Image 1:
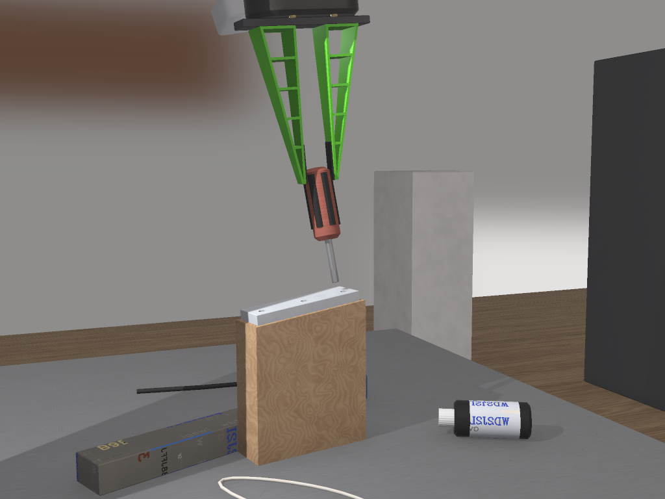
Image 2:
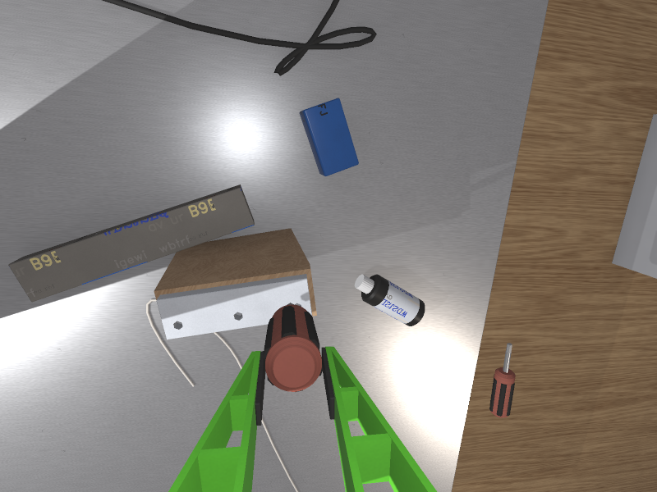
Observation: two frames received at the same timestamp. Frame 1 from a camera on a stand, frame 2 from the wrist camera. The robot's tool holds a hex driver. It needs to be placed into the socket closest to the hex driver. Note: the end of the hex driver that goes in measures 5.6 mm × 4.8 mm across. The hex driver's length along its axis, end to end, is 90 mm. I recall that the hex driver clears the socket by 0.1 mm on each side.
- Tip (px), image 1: [335, 282]
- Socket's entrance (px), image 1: [343, 291]
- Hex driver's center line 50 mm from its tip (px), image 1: [324, 218]
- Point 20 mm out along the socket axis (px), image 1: [341, 266]
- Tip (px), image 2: [290, 307]
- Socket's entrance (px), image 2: [297, 307]
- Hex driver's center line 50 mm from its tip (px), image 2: [292, 333]
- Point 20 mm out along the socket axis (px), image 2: [298, 322]
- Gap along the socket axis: 7.2 mm
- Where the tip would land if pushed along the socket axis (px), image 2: [290, 301]
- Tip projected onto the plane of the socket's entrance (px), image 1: [336, 291]
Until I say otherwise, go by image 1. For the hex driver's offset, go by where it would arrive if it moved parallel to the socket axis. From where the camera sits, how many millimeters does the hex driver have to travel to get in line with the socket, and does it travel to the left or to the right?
5.5 mm, to the right
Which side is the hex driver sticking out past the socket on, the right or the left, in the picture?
left
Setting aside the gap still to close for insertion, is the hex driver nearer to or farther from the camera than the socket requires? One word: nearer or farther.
farther
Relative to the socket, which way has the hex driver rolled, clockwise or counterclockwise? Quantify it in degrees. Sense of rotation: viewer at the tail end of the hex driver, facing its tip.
Can't tell exactly from this view: probably between 25.0° clockwise and 3.0° counterclockwise. I'd look again from closer, or from another side.
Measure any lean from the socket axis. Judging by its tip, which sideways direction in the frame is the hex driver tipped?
Right
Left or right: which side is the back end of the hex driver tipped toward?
Left
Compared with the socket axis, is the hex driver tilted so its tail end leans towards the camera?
No
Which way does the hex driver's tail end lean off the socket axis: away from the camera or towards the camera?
Away
